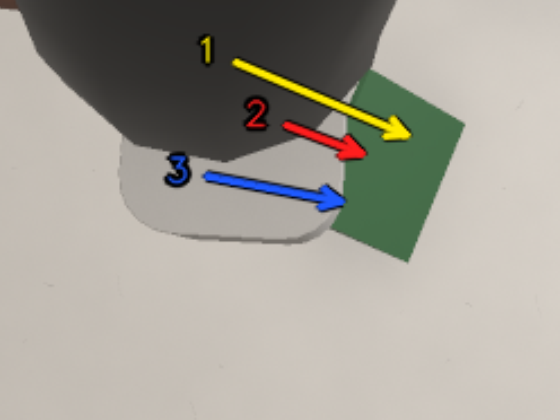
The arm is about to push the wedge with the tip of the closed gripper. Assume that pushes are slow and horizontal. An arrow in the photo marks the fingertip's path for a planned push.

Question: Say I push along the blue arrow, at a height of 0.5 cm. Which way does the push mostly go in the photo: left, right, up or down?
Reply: right

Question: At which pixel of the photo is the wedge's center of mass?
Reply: (372, 162)

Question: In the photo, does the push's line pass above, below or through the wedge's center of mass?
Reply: Below it

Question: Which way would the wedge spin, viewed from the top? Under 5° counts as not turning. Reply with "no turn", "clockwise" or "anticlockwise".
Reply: anticlockwise
